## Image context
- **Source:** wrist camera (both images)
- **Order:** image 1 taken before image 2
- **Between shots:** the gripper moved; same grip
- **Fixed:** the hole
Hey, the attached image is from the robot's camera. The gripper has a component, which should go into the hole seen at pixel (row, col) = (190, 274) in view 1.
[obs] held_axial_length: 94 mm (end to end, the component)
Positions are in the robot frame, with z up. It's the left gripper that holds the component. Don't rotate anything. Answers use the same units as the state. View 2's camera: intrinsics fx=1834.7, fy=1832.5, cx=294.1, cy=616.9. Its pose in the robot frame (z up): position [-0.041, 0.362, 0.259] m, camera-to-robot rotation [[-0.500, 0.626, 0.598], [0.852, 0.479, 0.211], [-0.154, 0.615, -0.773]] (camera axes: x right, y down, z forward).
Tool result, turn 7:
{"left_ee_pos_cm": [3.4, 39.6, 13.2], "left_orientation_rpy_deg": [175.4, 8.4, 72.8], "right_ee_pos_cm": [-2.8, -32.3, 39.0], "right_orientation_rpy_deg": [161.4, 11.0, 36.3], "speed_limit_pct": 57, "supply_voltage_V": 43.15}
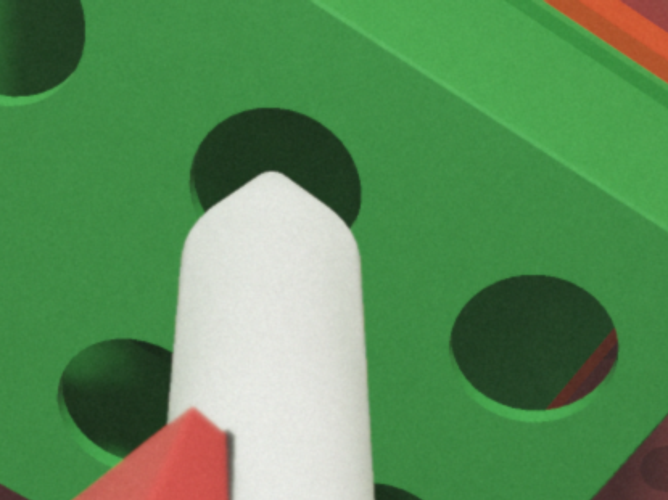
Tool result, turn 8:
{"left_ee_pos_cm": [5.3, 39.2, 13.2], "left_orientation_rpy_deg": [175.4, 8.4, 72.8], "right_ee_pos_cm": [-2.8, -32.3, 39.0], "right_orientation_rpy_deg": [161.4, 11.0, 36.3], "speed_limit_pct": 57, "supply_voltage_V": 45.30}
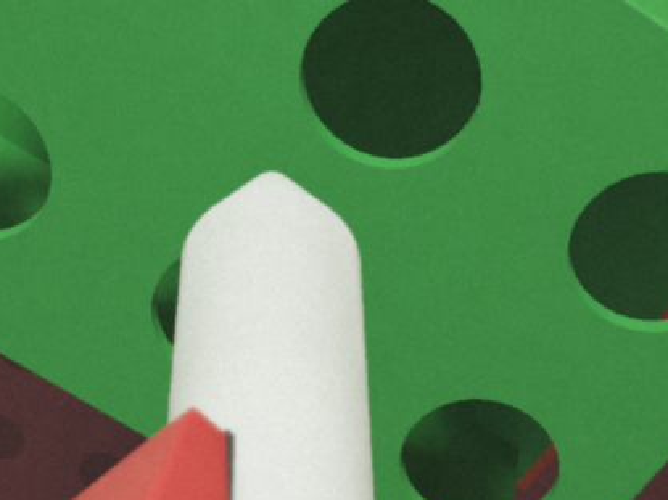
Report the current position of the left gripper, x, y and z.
[5.3, 39.2, 13.2]
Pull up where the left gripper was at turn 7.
[3.4, 39.6, 13.2]
